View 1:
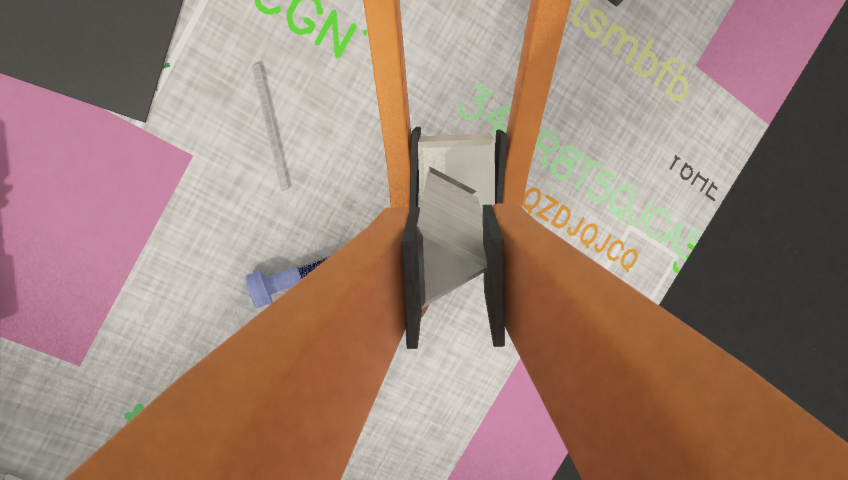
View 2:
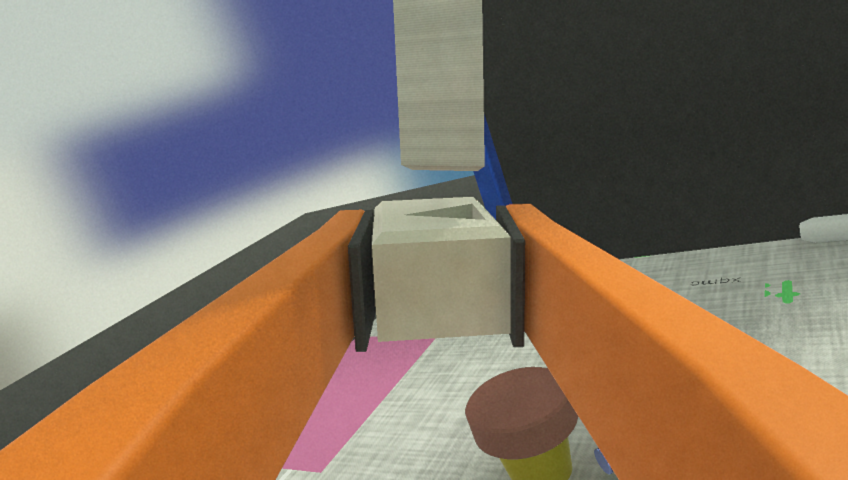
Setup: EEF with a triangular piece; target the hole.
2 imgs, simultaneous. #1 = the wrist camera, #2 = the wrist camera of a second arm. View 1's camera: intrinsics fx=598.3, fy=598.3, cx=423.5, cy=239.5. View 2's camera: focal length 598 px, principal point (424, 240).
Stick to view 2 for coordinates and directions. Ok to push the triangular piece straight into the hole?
Yes. It's lined up and straight, so slide it straight in.
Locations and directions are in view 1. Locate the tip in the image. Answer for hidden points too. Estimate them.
(445, 197)
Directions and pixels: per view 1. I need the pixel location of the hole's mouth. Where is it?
(445, 192)
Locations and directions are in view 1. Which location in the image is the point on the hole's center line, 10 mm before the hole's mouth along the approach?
(445, 198)
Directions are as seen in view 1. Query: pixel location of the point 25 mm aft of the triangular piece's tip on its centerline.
(445, 214)
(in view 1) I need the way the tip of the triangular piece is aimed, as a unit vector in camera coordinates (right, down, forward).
[0.04, -0.27, 0.96]
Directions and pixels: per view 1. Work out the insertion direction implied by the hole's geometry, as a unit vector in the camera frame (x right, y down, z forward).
[0.04, -0.27, 0.96]
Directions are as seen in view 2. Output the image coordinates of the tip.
(452, 168)
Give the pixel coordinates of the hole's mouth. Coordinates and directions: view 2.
(453, 212)
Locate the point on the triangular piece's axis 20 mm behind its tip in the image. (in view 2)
(449, 73)
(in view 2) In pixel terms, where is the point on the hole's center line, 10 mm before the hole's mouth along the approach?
(452, 167)
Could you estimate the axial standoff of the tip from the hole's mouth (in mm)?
10.0 mm
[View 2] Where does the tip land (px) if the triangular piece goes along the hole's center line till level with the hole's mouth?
(453, 212)
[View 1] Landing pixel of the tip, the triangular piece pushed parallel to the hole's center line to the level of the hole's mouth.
(445, 192)
